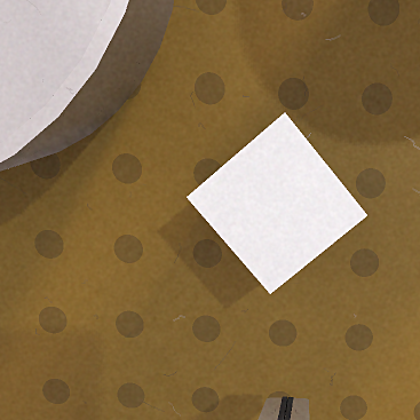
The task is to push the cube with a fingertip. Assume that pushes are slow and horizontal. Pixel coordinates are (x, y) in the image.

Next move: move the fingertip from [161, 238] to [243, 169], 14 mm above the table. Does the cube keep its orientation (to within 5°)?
No.
